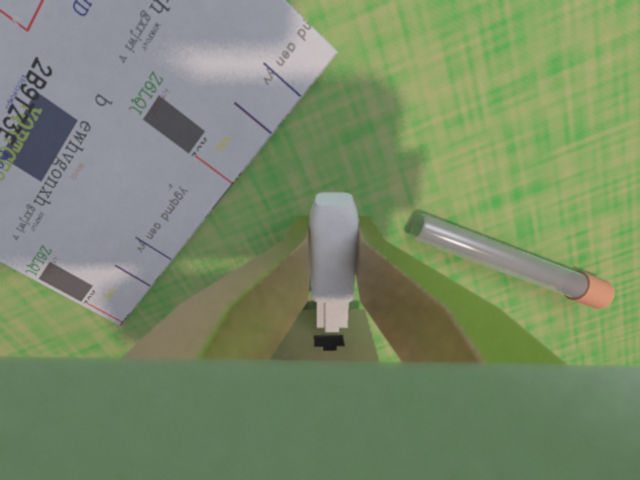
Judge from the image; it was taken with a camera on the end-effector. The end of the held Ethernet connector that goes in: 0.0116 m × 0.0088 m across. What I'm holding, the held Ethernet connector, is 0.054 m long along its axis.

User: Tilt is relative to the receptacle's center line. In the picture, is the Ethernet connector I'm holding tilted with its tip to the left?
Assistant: No
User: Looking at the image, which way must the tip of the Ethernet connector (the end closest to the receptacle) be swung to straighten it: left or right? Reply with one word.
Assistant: left
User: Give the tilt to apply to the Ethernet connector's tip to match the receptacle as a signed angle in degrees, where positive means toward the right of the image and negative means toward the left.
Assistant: -2°
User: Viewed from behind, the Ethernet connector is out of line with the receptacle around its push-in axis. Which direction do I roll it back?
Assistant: Counterclockwise
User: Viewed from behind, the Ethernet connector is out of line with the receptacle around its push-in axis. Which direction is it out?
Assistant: Clockwise
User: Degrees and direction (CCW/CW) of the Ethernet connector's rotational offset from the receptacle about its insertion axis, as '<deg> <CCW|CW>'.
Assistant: 5 CW
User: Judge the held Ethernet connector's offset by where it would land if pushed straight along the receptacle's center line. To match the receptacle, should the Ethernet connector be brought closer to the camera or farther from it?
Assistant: Closer
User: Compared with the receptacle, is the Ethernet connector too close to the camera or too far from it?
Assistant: Too far
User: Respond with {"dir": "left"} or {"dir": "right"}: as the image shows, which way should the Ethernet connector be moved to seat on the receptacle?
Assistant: {"dir": "left"}
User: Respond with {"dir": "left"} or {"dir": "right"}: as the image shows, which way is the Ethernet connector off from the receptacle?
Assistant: {"dir": "right"}
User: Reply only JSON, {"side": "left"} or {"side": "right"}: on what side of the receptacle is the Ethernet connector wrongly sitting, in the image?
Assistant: {"side": "right"}
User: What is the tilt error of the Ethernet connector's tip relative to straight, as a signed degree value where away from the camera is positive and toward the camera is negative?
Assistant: +8°
